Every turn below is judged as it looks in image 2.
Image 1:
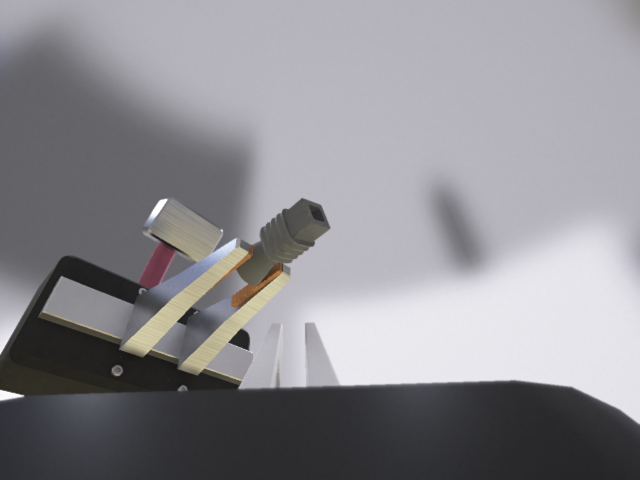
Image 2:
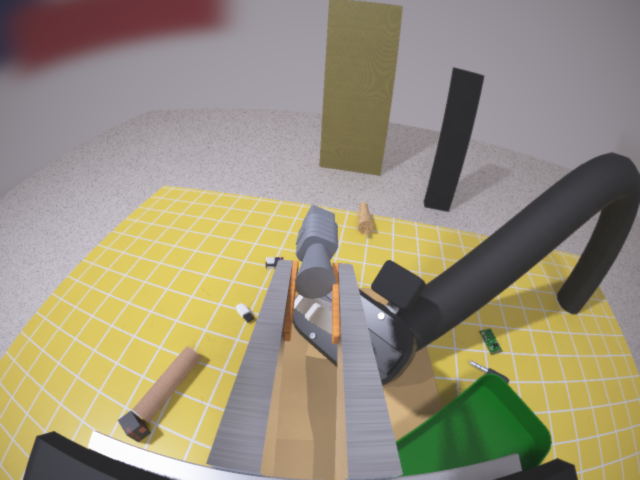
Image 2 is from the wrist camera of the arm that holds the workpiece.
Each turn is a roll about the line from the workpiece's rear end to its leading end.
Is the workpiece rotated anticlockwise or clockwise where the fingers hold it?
clockwise
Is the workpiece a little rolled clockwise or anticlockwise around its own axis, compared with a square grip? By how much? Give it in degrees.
23° clockwise
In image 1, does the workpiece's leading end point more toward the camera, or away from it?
toward
